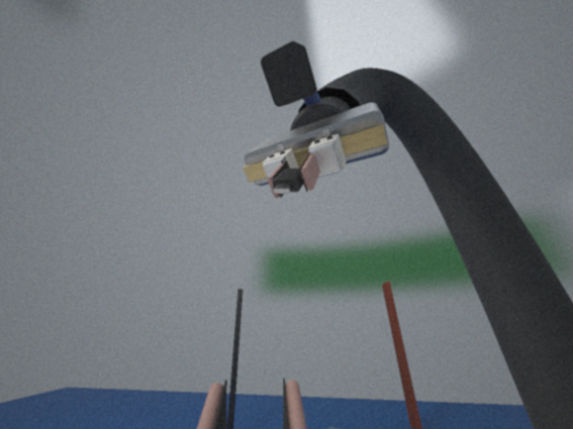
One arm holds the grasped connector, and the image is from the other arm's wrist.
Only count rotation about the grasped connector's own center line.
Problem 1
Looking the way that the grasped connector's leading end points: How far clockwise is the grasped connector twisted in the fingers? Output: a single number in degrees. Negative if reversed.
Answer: -14

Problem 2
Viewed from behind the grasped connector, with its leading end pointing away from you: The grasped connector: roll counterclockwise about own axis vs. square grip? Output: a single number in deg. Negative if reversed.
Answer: 14
